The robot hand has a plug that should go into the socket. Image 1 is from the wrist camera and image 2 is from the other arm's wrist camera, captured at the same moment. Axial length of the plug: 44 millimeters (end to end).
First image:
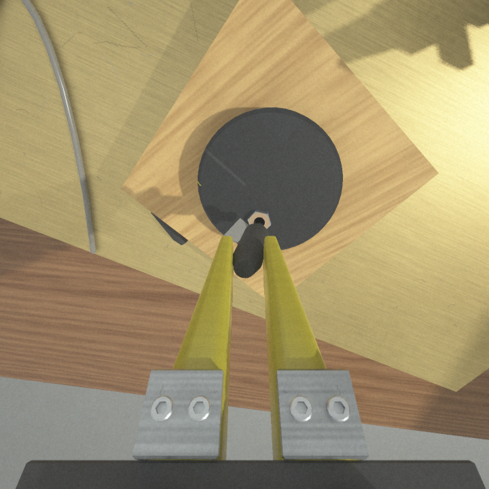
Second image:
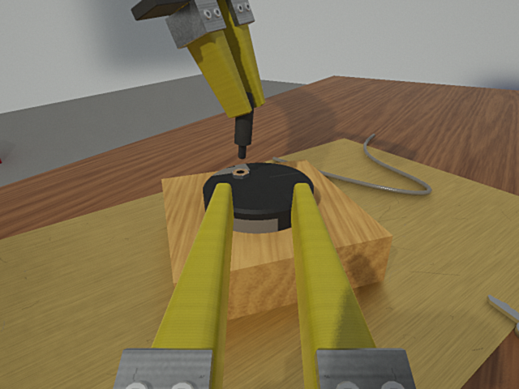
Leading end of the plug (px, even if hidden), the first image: (259, 227)
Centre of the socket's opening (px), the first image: (259, 222)
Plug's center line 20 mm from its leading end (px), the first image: (253, 242)
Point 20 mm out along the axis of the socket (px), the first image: (257, 238)
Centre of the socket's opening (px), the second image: (240, 172)
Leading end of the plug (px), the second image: (241, 158)
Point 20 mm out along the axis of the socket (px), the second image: (239, 145)
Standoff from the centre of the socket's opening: 11.2 mm
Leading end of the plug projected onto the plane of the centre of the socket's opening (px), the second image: (242, 172)
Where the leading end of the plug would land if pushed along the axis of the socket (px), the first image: (260, 218)

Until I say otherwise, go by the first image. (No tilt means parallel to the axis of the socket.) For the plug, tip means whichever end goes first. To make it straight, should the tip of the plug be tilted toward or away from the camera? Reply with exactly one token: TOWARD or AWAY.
TOWARD

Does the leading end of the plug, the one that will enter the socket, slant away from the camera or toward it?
away

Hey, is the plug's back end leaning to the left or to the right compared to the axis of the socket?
Left

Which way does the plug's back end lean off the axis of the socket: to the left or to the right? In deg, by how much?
4 deg left

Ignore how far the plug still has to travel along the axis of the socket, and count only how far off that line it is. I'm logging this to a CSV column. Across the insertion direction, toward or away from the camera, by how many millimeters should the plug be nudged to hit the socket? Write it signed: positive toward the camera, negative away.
-2.2

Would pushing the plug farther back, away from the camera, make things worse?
No

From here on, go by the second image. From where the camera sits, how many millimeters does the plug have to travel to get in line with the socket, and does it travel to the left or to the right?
1.5 mm, to the left

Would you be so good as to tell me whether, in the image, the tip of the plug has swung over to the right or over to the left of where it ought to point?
It has swung 6° over to the left.

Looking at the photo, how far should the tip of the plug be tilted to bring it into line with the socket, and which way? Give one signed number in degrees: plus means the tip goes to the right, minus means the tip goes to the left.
6°
